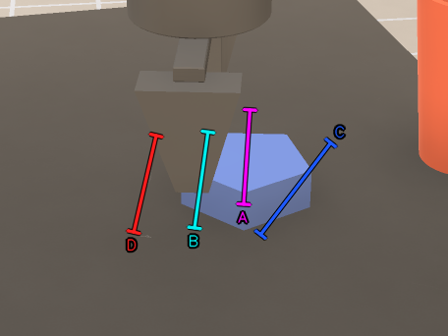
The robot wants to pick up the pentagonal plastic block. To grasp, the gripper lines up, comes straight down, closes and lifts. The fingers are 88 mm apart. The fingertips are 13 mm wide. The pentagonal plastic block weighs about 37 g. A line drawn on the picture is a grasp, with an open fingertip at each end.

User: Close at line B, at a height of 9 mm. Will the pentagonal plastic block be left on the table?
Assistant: No
